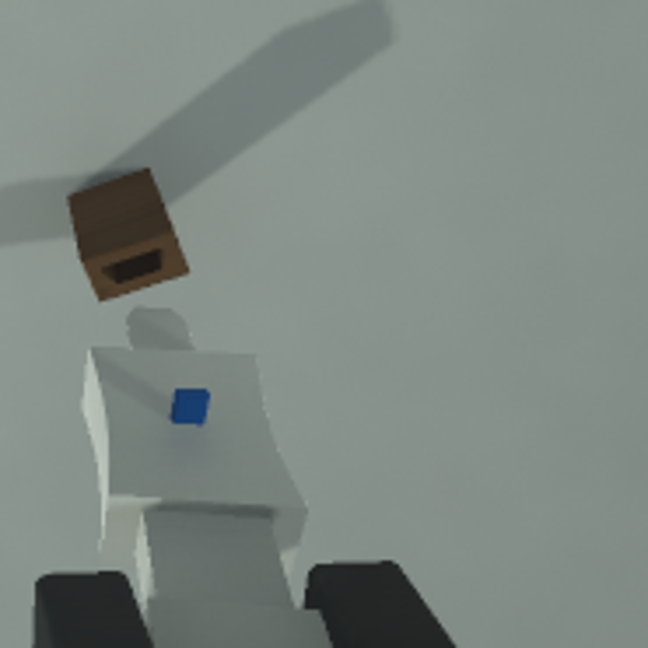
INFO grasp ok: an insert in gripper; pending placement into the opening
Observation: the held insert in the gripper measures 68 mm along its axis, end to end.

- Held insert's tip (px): (152, 311)
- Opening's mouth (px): (135, 267)
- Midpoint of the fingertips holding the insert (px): (210, 633)
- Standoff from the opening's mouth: 7.2 mm
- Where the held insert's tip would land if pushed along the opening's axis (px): (144, 285)
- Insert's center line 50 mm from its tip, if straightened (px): (233, 588)
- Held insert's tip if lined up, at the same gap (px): (142, 293)
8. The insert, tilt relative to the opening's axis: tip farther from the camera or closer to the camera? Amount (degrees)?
Closer, 8°
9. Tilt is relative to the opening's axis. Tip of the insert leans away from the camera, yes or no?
No
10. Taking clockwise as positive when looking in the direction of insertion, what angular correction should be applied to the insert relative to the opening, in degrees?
-24°
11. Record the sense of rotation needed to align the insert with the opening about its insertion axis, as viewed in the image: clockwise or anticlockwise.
anticlockwise
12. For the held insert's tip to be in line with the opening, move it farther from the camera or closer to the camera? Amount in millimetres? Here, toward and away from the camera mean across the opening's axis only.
Closer, 3.6 mm
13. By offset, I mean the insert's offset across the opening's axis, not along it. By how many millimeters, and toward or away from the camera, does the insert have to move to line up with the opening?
3.6 mm toward the camera.
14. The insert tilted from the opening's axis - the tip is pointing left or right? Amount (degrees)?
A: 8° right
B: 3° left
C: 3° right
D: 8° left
C
